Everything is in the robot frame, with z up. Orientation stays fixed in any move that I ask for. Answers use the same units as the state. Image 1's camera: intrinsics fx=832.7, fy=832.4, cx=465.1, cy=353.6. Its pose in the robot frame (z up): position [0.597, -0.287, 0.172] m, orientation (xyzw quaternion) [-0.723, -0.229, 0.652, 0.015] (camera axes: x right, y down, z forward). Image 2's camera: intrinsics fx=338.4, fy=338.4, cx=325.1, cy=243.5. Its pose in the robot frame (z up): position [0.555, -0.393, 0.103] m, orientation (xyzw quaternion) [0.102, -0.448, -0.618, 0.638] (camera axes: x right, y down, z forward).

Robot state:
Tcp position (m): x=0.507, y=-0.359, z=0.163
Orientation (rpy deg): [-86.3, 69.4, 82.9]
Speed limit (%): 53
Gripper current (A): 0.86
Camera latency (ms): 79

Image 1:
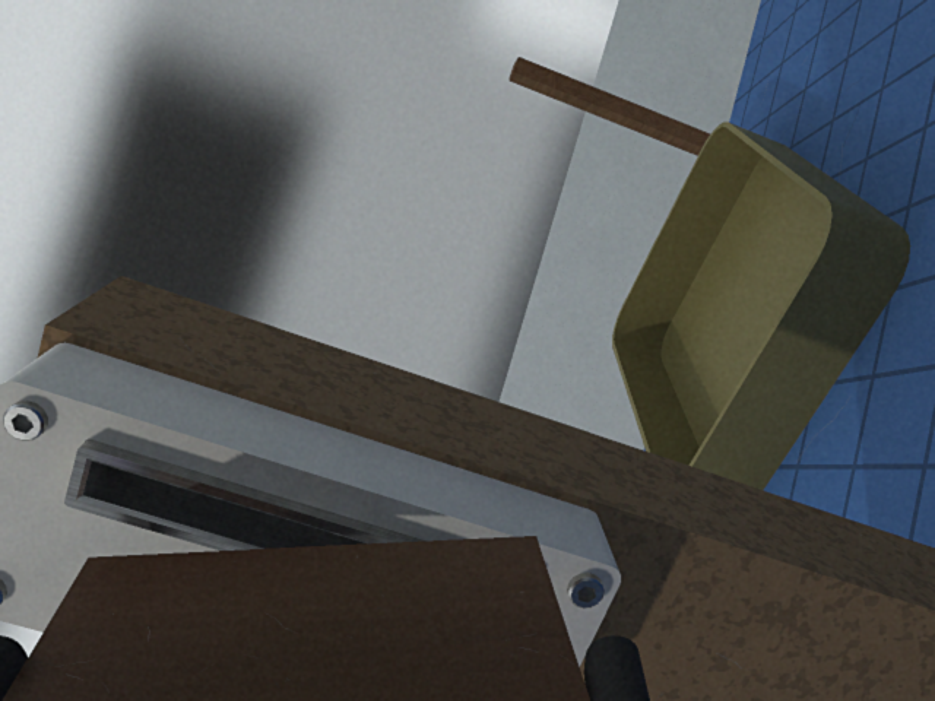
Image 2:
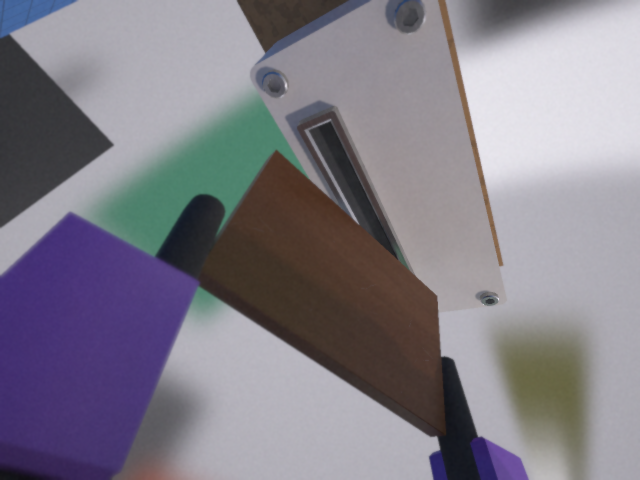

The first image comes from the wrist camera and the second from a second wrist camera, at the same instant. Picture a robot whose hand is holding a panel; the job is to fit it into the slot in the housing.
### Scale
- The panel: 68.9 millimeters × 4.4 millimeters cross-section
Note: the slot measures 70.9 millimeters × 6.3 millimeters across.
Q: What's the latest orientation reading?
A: [-86.3, 69.4, 82.9]

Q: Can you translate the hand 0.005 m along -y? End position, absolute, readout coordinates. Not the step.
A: x=0.507, y=-0.364, z=0.163

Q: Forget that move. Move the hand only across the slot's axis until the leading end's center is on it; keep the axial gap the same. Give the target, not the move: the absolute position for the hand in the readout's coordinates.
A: x=0.507, y=-0.361, z=0.166
